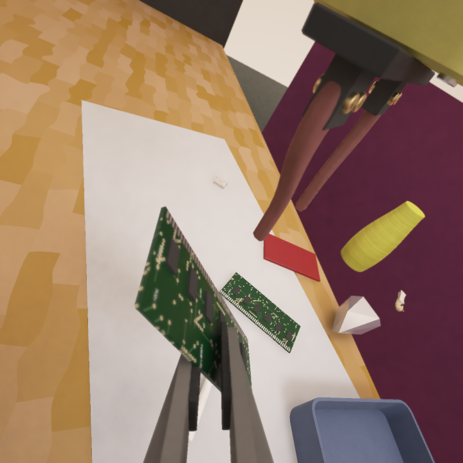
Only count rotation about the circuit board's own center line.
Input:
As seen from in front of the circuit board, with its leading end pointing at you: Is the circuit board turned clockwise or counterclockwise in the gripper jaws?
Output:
Clockwise
